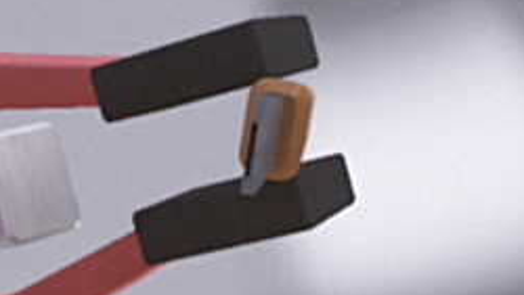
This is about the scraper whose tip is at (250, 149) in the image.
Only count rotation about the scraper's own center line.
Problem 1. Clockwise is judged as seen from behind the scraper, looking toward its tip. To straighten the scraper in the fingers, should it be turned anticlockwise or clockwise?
Clockwise
